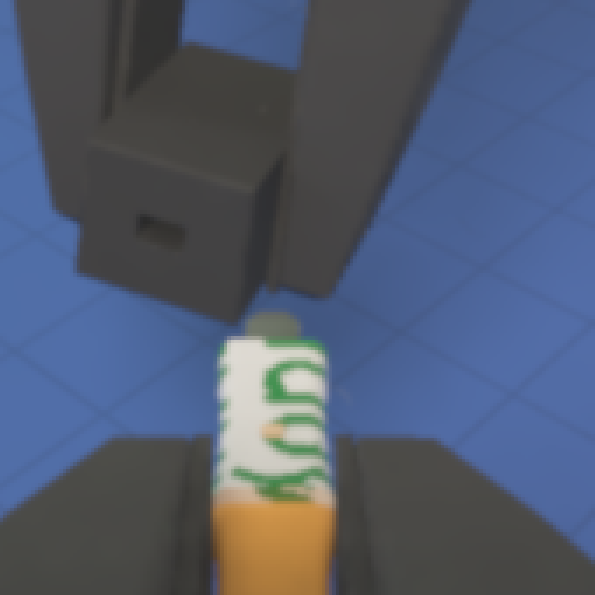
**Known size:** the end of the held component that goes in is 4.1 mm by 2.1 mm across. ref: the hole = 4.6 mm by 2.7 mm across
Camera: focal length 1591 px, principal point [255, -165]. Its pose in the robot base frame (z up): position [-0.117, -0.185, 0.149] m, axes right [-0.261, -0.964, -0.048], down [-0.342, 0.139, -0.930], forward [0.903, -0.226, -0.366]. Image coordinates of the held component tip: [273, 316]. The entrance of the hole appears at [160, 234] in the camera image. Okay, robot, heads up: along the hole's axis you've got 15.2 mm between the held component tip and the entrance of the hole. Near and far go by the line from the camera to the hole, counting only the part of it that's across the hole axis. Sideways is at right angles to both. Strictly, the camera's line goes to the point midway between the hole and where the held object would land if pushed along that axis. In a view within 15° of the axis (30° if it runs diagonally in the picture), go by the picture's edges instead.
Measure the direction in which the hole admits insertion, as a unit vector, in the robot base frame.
[0.82, -0.57, -0.11]
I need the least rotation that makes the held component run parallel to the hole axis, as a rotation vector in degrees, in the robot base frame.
[-2, 2, -19]
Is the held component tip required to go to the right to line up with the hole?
no
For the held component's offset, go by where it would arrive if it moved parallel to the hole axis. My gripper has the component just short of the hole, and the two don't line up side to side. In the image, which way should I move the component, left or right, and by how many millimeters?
Left, 11.4 mm
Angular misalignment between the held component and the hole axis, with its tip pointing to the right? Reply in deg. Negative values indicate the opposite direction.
-16
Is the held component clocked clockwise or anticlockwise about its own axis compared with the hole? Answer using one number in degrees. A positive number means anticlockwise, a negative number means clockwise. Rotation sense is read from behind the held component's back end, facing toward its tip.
+8
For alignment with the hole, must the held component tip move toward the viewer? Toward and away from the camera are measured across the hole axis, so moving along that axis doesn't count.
no
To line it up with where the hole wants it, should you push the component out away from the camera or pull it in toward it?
Push out
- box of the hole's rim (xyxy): [135, 213, 186, 254]
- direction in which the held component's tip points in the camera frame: [0.01, -0.27, 0.96]
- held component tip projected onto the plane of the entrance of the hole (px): [331, 222]
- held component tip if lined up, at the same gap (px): [86, 324]
